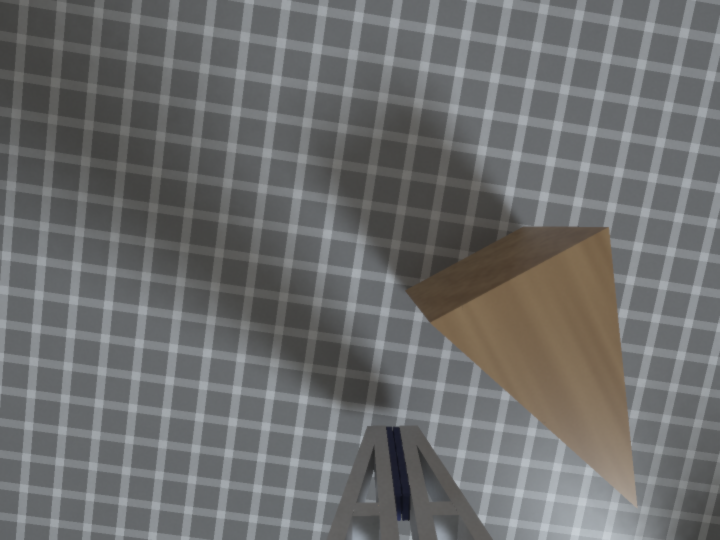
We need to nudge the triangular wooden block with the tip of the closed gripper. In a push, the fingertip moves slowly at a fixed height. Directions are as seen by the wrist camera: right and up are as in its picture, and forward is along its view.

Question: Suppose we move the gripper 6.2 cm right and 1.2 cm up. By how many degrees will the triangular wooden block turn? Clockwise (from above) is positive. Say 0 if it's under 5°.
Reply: -29
